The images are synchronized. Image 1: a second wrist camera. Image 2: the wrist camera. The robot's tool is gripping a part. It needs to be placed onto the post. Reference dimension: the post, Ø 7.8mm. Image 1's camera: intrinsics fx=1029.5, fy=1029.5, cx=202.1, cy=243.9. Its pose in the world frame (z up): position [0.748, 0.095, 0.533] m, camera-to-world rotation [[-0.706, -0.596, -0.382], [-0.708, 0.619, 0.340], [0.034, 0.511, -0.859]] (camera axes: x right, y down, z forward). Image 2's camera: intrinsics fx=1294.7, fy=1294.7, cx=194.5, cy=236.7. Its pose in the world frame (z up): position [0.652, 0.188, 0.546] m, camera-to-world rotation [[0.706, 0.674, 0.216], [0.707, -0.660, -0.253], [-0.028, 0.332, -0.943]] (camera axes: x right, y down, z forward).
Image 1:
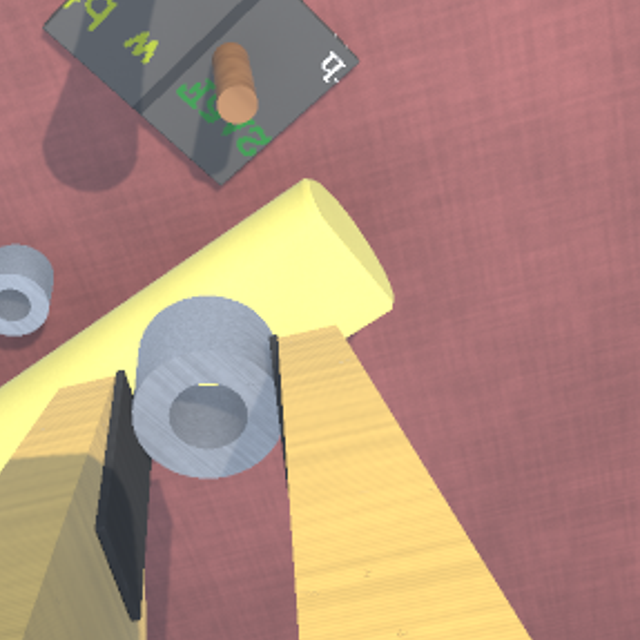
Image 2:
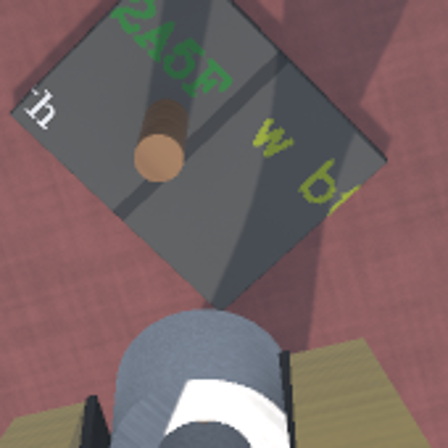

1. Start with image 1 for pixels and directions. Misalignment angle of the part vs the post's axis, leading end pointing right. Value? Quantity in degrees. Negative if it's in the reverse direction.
1
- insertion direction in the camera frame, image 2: [0.03, -0.33, 0.94]
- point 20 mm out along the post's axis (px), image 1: [244, 150]
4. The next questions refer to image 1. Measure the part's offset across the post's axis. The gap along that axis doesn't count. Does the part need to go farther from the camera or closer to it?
Farther from the camera, by 1 mm.
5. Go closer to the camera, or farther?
Farther.
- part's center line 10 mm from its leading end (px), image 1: [208, 400]
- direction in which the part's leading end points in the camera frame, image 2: [0.00, -0.42, 0.91]
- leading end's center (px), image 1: [207, 355]
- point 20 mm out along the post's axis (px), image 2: [151, 197]
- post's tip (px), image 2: [158, 158]
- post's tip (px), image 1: [237, 104]
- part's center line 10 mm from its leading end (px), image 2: [204, 441]
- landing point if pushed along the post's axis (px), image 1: [191, 103]
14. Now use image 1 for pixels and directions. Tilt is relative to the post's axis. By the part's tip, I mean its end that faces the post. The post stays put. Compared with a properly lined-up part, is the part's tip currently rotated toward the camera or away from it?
The tip is rotated 6° away from the camera.
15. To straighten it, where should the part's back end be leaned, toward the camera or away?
It should be leaned away from the camera.
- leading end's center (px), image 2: [203, 384]
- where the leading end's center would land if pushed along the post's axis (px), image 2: [214, 161]
